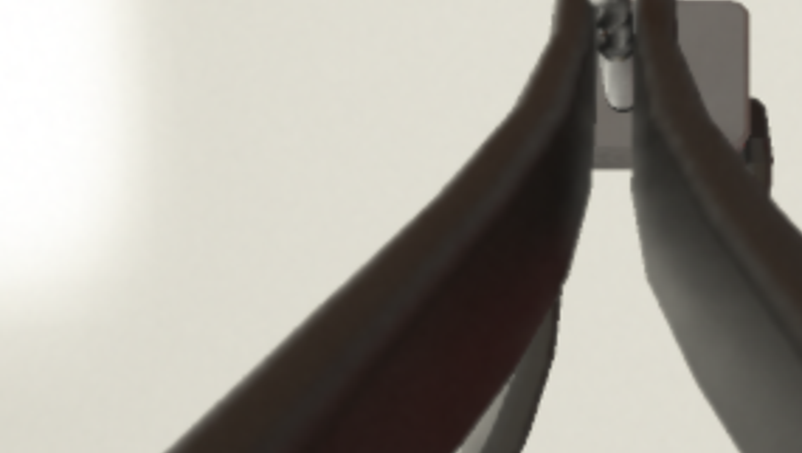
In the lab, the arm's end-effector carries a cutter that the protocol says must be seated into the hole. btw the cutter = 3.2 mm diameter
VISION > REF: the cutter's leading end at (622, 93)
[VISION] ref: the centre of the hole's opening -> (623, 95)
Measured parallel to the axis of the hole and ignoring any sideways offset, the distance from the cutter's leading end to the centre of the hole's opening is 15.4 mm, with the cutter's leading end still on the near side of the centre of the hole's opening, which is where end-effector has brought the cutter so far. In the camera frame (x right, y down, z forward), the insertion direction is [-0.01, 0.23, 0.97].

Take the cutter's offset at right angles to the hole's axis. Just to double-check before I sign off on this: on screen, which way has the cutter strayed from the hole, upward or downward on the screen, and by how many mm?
Downward, 3 mm

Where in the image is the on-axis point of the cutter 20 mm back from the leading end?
(617, 51)

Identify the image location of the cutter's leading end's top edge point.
(622, 77)

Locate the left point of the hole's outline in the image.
(606, 95)

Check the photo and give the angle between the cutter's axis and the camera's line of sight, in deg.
10.5

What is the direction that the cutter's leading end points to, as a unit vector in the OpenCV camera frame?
[0.00, 0.23, 0.97]

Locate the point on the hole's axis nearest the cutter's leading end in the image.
(622, 68)

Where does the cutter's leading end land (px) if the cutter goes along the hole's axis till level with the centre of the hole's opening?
(623, 119)
